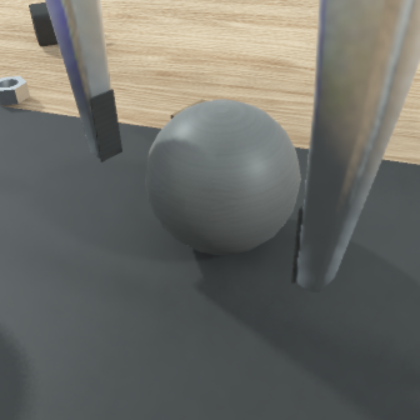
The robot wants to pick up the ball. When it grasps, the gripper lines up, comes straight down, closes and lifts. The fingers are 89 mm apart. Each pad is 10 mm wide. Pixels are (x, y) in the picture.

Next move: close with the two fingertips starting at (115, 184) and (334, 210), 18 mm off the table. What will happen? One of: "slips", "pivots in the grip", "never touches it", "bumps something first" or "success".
success
